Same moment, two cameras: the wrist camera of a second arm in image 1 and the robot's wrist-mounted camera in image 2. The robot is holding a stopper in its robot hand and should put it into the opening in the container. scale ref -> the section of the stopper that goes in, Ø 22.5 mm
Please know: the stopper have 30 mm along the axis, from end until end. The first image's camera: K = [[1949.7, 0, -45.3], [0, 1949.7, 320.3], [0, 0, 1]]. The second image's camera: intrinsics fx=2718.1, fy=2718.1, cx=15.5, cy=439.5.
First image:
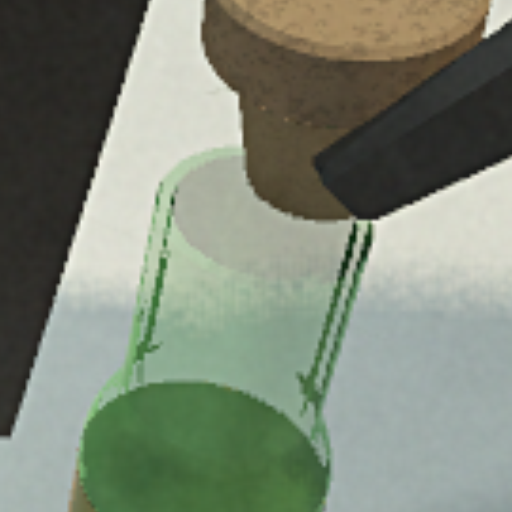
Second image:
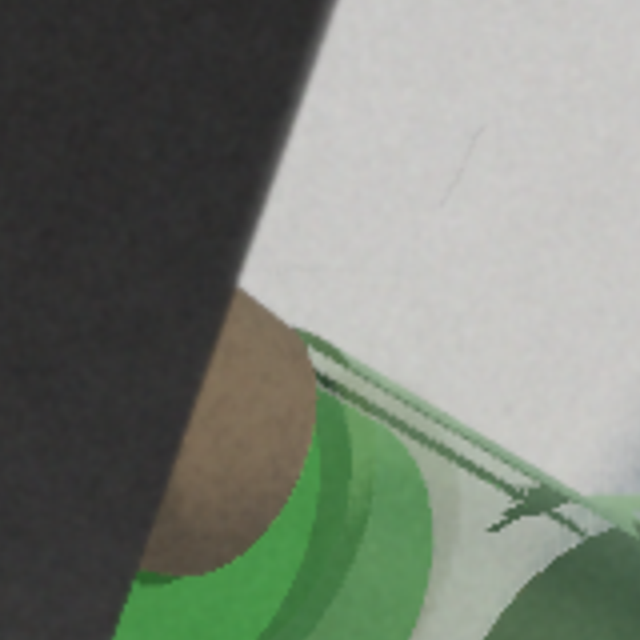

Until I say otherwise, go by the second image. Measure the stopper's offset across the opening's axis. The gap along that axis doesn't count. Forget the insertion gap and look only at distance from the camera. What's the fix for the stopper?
Move it away from the camera.
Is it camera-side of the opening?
Yes.
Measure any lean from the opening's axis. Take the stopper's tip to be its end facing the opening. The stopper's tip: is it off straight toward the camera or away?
Toward, by 4°.
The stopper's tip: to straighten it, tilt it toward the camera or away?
Away, by 4°.
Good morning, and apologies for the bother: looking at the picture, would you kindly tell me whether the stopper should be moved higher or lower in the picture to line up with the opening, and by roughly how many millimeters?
Lower, by 4.1 mm
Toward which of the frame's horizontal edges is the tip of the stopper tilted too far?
Toward the top edge
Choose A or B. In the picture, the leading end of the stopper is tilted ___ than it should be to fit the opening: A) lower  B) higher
B
